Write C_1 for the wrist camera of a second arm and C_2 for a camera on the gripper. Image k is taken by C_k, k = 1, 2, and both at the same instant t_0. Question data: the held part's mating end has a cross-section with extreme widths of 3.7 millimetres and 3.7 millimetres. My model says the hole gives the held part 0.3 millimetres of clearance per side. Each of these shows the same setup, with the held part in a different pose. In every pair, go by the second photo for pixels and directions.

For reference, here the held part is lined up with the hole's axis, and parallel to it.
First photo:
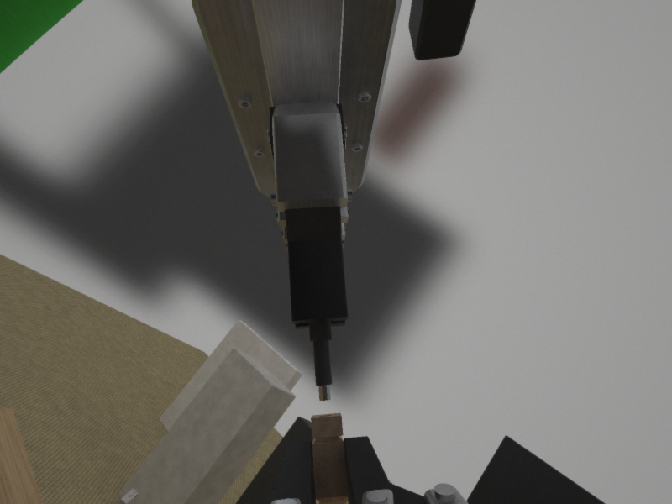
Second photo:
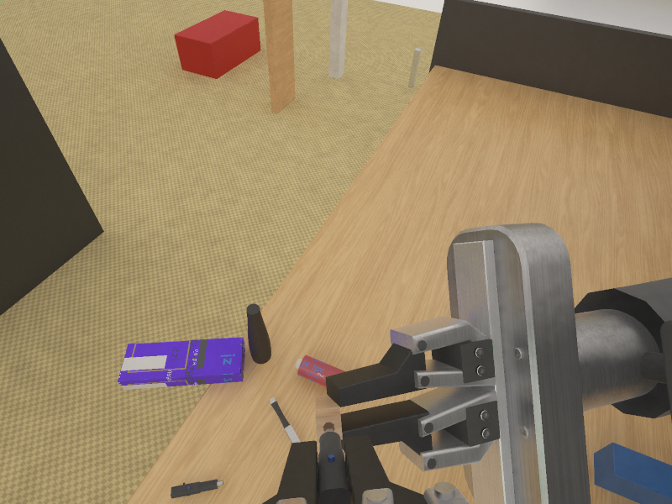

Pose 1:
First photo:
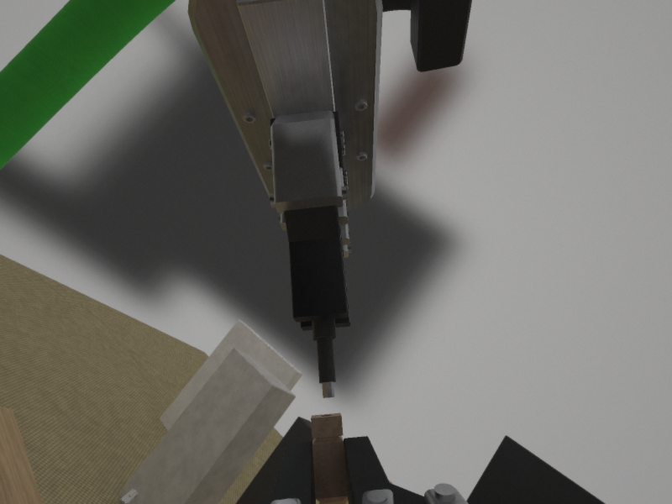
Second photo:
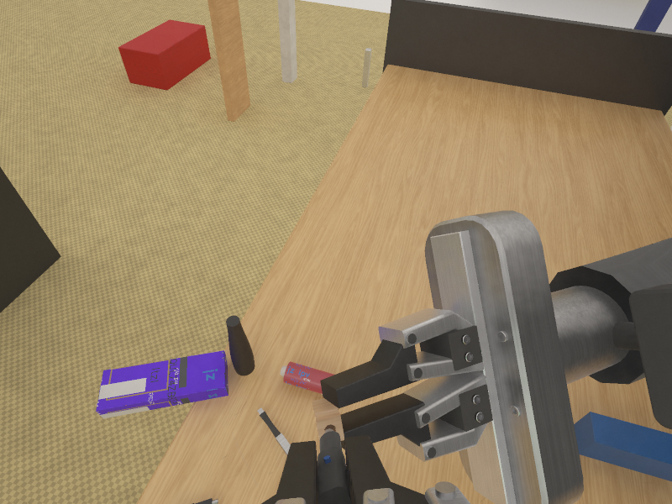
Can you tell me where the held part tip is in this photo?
(329, 433)
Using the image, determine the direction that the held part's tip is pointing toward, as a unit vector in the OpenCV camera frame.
[-0.05, 0.01, 1.00]

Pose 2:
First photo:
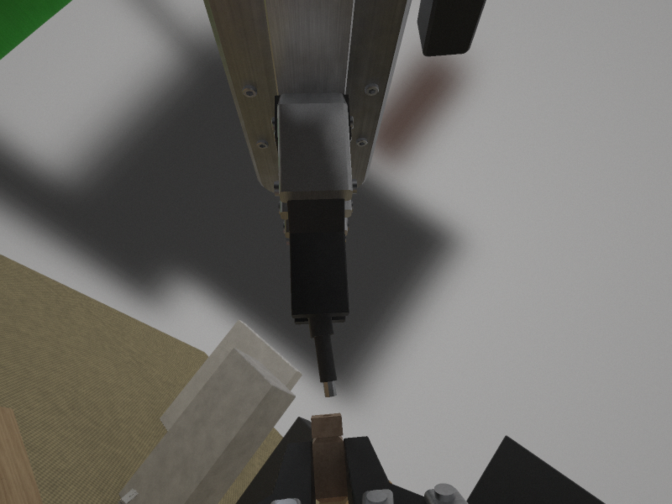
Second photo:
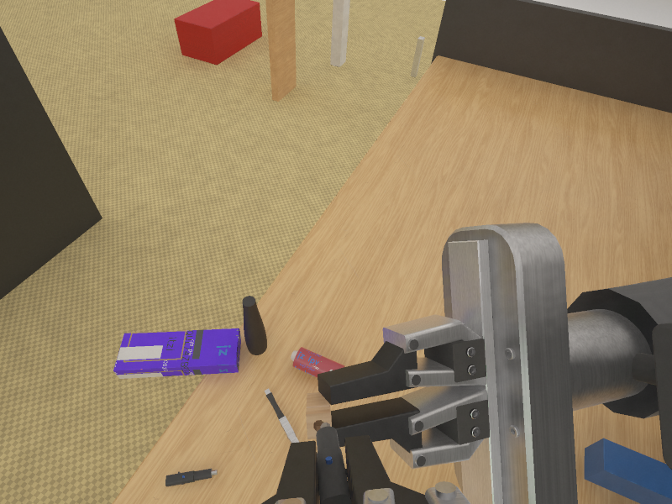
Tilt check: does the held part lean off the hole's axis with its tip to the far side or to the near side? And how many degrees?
near side, 4 deg
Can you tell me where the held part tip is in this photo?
(325, 427)
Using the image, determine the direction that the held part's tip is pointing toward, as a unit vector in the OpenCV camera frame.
[-0.10, -0.08, 0.99]

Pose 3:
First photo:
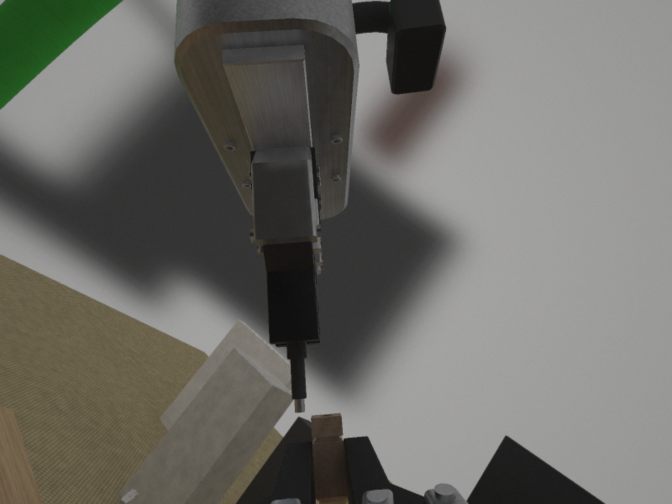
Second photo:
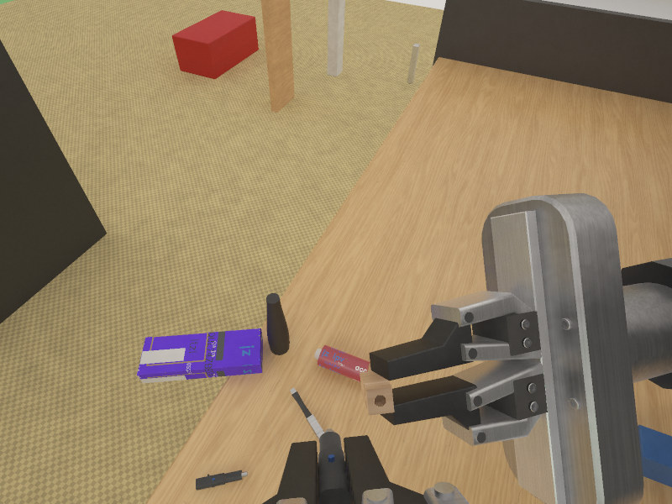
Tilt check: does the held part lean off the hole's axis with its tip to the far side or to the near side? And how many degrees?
0 deg
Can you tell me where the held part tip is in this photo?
(329, 433)
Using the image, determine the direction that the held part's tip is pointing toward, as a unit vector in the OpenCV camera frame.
[-0.05, 0.01, 1.00]

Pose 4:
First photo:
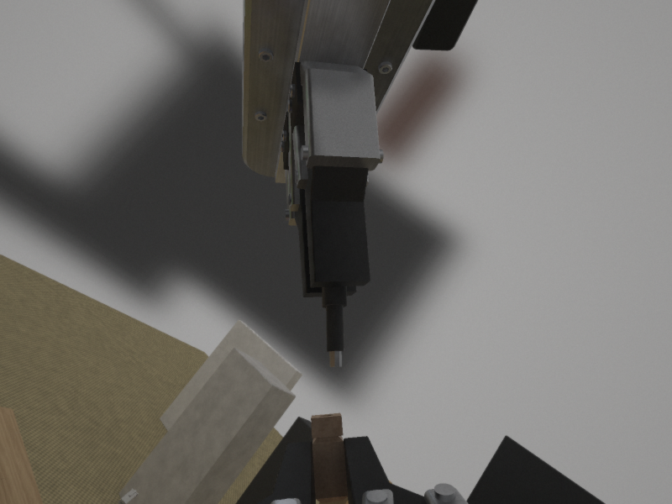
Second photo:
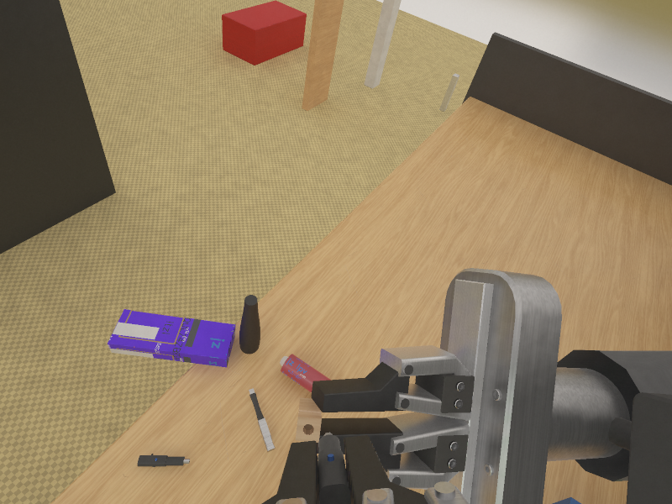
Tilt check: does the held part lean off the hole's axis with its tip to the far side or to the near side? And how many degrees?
far side, 3 deg
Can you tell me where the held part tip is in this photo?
(328, 437)
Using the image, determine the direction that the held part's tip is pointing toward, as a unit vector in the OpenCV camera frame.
[-0.06, 0.07, 1.00]
